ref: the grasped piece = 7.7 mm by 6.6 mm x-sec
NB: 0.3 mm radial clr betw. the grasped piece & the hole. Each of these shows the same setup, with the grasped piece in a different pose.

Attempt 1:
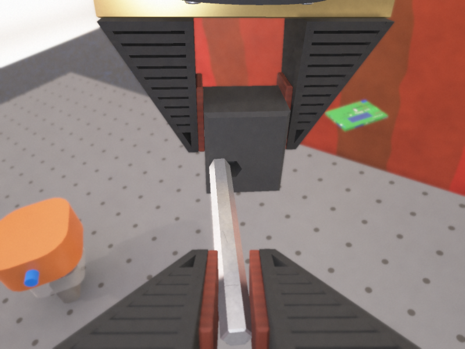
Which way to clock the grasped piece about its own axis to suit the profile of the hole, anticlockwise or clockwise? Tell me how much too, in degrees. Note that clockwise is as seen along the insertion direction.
clockwise, 3°

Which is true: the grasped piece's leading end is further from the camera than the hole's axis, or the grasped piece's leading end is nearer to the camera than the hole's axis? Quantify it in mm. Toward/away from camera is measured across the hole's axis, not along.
nearer, 2.6 mm

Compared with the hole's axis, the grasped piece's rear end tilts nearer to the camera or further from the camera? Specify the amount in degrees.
0°

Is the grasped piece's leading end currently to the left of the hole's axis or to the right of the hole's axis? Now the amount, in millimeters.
left, 4.0 mm

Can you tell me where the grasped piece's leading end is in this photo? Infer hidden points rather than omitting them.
[219, 165]

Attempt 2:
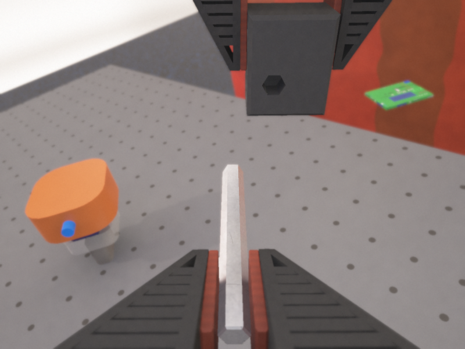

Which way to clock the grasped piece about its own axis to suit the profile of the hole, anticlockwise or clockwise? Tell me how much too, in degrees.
0°

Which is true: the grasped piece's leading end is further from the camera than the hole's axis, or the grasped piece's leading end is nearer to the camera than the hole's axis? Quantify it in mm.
further, 26.4 mm

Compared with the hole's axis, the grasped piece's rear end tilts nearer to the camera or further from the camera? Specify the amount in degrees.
nearer, 2°

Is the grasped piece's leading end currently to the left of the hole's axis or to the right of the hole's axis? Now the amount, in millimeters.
left, 18.2 mm

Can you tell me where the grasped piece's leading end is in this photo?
[232, 171]
